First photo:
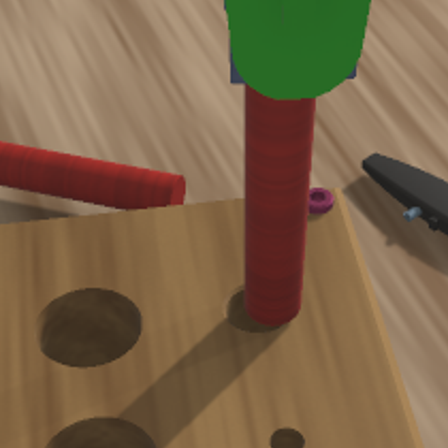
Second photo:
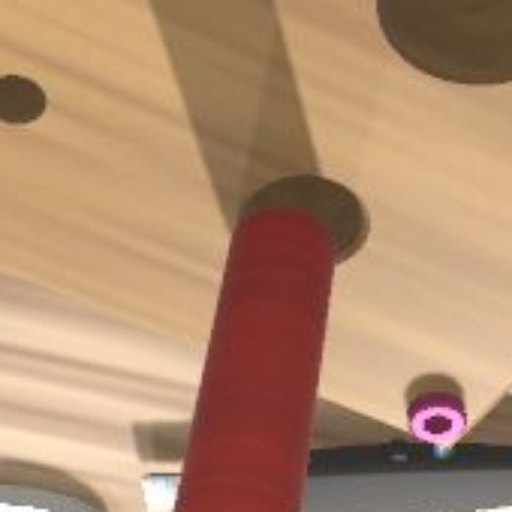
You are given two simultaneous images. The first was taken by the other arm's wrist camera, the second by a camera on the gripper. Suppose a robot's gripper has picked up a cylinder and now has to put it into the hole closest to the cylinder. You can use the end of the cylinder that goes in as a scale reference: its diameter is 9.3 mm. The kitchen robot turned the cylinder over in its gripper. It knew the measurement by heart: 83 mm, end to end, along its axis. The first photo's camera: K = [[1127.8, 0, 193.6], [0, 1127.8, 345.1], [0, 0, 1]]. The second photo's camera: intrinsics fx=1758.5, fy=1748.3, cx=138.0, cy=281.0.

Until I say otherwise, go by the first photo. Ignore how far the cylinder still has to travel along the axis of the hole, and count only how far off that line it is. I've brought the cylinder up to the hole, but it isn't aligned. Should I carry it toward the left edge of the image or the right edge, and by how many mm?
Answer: The left edge, 2.4 mm

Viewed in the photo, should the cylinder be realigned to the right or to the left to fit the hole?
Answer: Left

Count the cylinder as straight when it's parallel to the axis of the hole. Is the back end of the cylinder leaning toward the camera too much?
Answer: Yes
